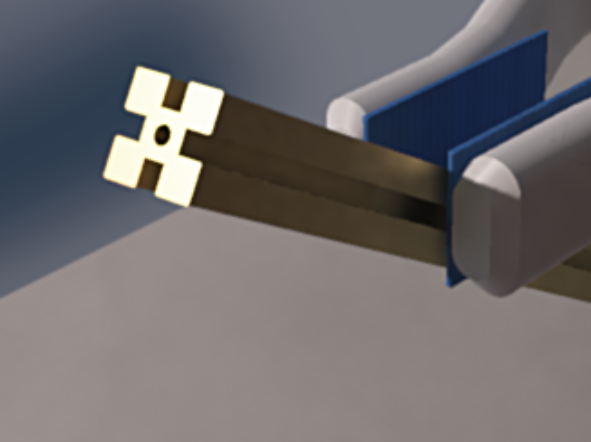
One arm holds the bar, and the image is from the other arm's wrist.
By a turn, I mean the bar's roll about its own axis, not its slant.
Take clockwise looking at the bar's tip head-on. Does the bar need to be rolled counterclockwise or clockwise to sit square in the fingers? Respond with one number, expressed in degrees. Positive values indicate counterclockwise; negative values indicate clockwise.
-6
